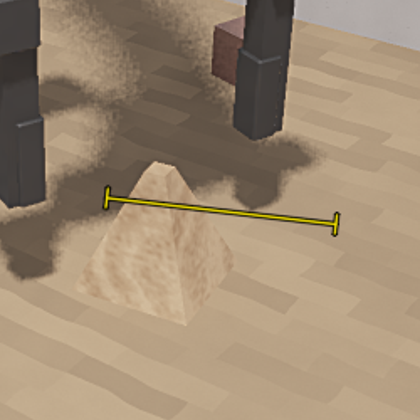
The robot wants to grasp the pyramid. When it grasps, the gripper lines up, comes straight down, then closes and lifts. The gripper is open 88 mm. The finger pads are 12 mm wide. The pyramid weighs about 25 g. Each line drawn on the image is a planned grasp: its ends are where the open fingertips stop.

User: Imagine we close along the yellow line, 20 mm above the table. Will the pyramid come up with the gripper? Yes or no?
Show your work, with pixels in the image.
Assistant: Open fingertips: (106, 198) and (335, 224)
Way in: clear.
The fingers overlap it by 9 mm from their tips.
They meet a corner or a slope.
That's too steep for friction to hold.
Answer: No
